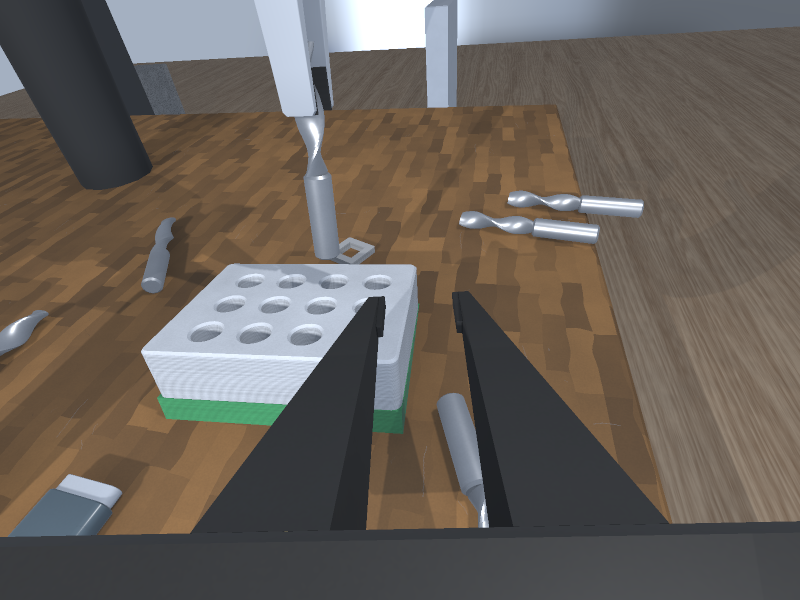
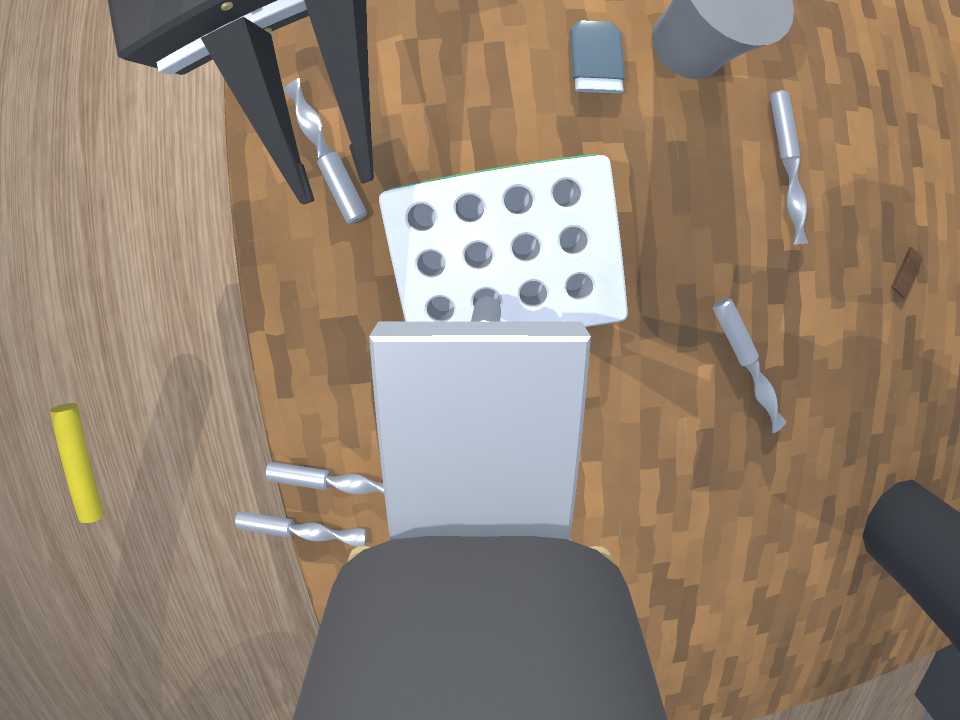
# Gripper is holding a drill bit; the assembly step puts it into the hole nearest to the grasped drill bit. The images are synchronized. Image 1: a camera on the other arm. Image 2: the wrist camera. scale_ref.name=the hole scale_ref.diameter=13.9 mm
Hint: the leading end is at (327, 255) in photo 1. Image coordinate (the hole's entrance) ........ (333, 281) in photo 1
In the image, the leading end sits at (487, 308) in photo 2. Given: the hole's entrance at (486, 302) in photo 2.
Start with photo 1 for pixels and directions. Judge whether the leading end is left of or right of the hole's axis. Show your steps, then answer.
Leading end at (327, 255), hole at (333, 281)
Gap along the axis ≈ 15.7 mm
Pushed straight in, it lands at (332, 282)
Its miss has a component of 1.6 px left
Scale that way ≈ 1.89 px/mm
Offset = 1.6 / 1.89 = 0.8 mm
Final answer: Left
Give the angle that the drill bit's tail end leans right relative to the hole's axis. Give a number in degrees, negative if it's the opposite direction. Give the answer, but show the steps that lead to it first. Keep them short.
Leading end at (327, 255)
50 mm back along its center line: (314, 155)
If it were straight, that would be at (311, 155)
The difference has a component of 3.2 px right
At about 2.25 px/mm, that's 3.2 / 2.25 = 1.4 mm
Its tail end leans asin(1.4 / 50) = 2° that way, so its leading end points left
Final answer: 2
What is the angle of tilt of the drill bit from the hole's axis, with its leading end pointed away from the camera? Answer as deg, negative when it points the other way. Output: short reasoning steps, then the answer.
Leading end at (327, 255)
50 mm back along its center line: (314, 155)
If it were straight, that would be at (311, 155)
The difference has a component of 0.5 px toward the camera
At about 0.48 px/mm, that's 0.5 / 0.48 = 1.0 mm
Its tail end leans asin(1.0 / 50) = 1° that way, so its leading end points away from the camera
Final answer: 1
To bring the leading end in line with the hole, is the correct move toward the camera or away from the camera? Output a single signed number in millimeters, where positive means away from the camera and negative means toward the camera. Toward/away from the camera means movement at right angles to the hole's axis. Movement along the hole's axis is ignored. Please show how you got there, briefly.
Photo 1: leading end at (327, 255), hole at (333, 281)
Photo 2: leading end at (487, 308), hole at (486, 302)
Let g be the gap along the axis, d the offset away from photo 1's camera, and s the offset to the right in photo 1
s ≈ -0.8 mm
In photo 1 it looks 13.5 mm out along the axis: 0.88 g + 0.47 d = 13.5
In photo 2 it looks 3.0 mm out along the axis: 0.26 g + 0.84 d + 0.47 s = 3.0
Solving: g = 15.8 mm, d = -0.9 mm
Final answer: 0.9
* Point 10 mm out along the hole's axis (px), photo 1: (331, 264)
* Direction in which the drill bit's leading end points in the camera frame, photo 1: [0.03, 0.84, 0.54]
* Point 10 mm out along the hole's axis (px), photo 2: (486, 307)
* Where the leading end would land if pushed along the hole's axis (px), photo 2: (487, 300)
